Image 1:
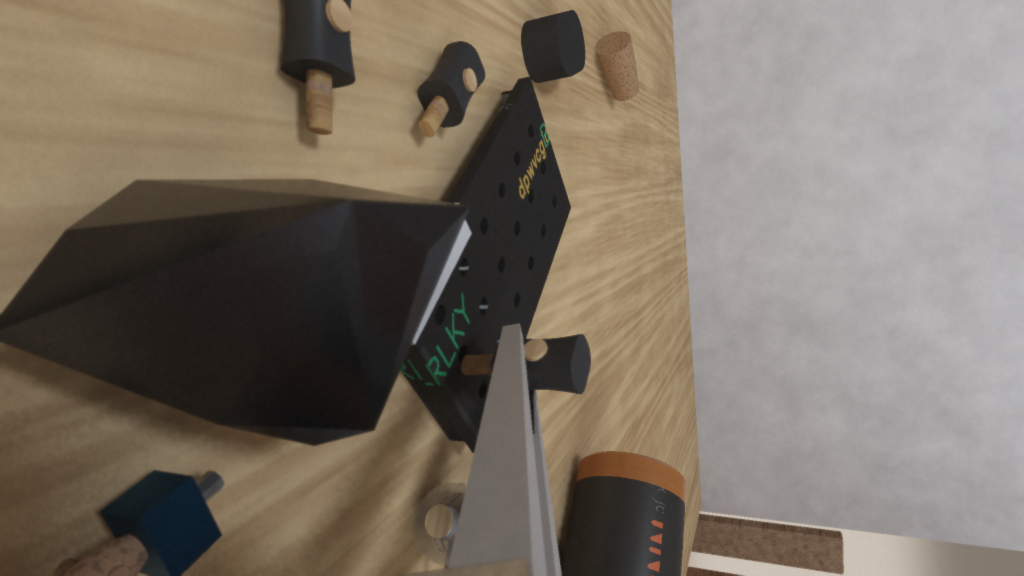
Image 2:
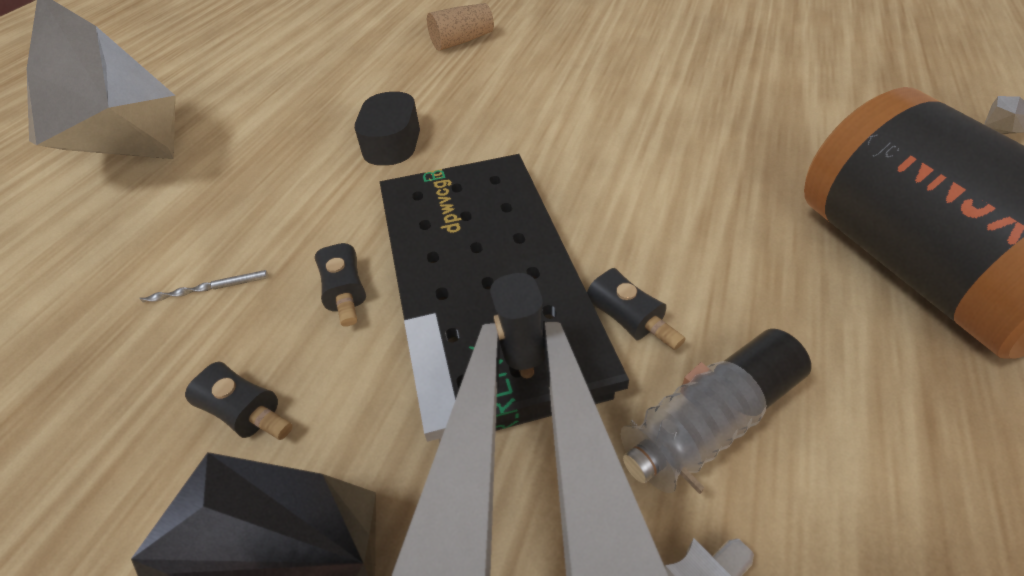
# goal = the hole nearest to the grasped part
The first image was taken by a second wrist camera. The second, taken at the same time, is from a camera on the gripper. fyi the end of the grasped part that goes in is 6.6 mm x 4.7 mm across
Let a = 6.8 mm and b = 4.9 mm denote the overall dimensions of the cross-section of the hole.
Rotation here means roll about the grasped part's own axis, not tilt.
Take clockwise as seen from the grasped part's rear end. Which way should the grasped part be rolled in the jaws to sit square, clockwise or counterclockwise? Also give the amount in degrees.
clockwise, 13°

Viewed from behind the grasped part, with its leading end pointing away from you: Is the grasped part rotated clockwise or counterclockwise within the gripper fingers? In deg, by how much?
counterclockwise, 13°

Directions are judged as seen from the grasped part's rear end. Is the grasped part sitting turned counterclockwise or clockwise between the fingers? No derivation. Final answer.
counterclockwise

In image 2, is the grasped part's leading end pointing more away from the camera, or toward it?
away
